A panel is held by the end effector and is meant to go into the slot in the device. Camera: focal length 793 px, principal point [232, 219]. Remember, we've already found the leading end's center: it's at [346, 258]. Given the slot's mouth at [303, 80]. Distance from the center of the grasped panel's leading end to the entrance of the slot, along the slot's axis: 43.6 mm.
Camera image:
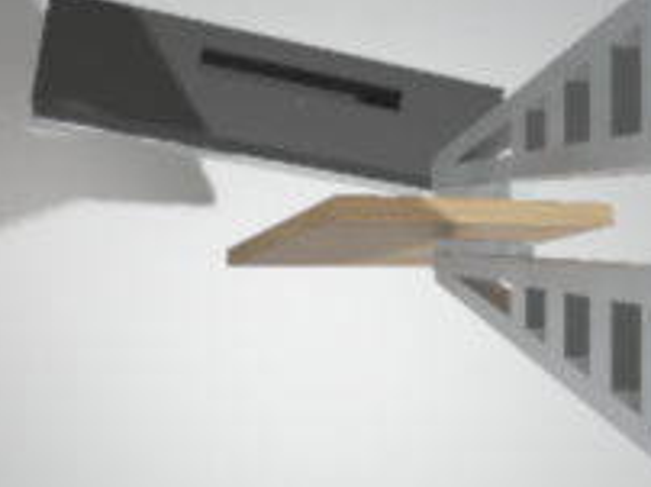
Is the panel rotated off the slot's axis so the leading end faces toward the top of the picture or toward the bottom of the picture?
down
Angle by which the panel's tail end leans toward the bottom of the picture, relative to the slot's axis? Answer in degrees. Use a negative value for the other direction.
-9.8
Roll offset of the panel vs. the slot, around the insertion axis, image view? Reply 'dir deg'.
ccw 9.3
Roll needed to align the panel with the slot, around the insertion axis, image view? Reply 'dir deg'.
cw 9.3
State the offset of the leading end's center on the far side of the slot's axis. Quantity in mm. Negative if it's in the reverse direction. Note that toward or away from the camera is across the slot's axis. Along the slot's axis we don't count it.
-15
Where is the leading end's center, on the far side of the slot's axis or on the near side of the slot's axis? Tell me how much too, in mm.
15 mm to the near side
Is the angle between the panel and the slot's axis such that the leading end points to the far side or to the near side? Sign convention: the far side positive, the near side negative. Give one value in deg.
-12.4
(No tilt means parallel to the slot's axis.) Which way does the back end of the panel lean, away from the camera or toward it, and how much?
Away from the camera, 12.4 degrees.
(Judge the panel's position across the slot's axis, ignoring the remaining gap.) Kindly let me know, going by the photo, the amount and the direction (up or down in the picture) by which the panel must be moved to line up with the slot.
Up, 42 mm
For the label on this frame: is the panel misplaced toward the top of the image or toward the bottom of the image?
Bottom
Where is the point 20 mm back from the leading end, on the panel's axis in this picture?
[401, 239]
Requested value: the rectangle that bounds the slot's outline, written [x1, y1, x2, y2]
[199, 47, 402, 111]
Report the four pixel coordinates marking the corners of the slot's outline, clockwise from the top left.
[202, 47], [402, 91], [399, 111], [199, 69]
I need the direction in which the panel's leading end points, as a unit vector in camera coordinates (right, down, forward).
[-0.38, 0.22, 0.90]
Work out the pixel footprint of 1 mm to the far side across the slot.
3.6
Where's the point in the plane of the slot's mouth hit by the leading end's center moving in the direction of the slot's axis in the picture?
[284, 250]
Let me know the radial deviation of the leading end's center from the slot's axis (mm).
45
